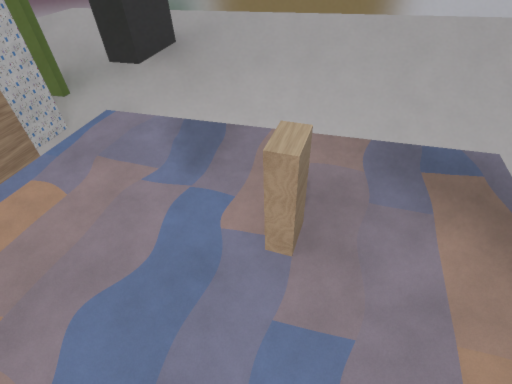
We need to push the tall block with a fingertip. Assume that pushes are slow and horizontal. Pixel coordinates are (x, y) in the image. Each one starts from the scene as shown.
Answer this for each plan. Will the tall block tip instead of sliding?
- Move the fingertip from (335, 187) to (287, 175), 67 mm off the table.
Yes.
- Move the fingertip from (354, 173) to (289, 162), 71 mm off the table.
Yes.
